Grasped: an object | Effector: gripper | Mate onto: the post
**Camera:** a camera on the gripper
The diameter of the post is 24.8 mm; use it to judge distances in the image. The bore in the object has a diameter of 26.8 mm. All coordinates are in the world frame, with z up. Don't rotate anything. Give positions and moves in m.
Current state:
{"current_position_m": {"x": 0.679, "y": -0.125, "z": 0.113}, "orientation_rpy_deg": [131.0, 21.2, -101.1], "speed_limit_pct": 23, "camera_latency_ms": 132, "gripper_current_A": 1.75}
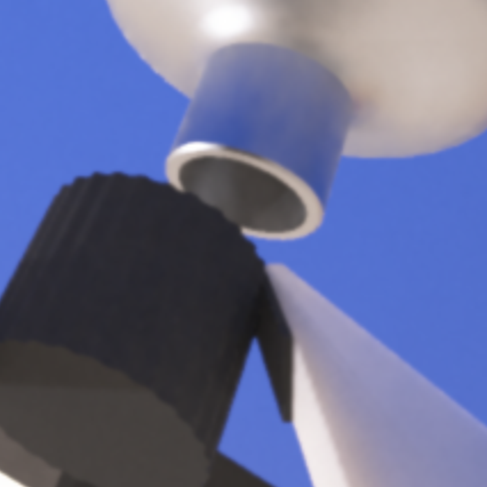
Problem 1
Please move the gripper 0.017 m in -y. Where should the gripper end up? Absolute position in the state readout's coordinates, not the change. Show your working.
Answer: Now at {"x": 0.679, "y": -0.125, "z": 0.113}
Move by {"x": 0.000, "y": -0.017, "z": 0.000}
x: 0.679 + 0.000 = 0.679
y: -0.125 - 0.017 = -0.142
z: 0.113 + 0.000 = 0.113
Final answer: {"x": 0.679, "y": -0.142, "z": 0.113}
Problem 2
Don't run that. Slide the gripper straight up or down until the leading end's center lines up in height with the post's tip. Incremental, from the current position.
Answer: {"x": 0.000, "y": 0.000, "z": -0.016}
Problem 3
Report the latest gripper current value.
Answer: 1.75 A
